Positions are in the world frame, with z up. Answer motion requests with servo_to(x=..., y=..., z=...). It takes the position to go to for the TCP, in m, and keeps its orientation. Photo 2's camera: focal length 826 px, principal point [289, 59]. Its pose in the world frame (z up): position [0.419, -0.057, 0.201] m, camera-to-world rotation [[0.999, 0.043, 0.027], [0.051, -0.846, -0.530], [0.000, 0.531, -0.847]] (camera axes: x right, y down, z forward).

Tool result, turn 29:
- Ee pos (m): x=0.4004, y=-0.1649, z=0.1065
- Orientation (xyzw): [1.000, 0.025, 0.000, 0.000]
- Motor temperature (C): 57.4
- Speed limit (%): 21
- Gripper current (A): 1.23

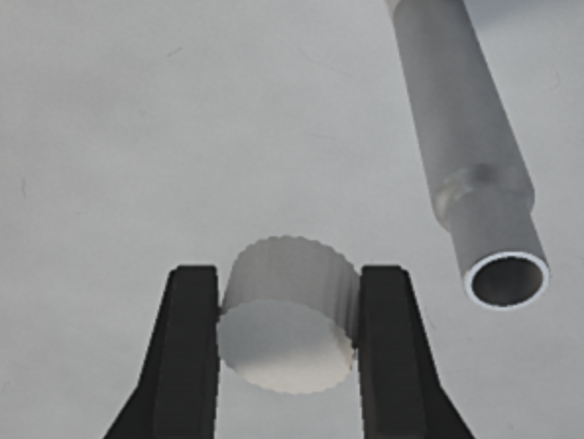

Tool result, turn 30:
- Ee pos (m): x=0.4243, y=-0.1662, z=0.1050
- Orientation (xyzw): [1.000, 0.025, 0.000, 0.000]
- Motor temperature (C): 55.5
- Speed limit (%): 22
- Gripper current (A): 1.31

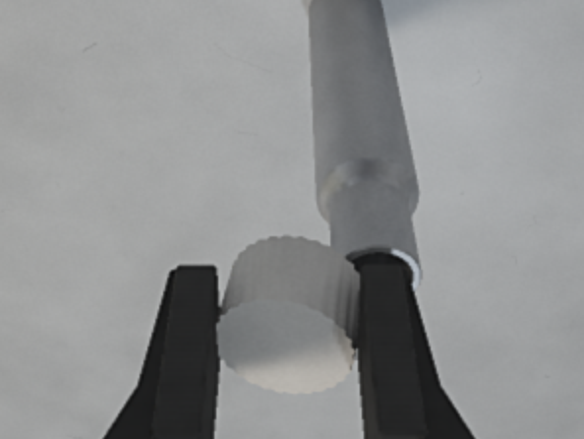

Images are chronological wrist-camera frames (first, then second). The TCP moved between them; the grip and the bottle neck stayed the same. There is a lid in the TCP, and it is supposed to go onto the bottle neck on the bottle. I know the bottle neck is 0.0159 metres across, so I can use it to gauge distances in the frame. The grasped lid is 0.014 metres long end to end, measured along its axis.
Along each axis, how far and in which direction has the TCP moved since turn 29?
x=0.0239, y=-0.0013, z=-0.0015
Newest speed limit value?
22%
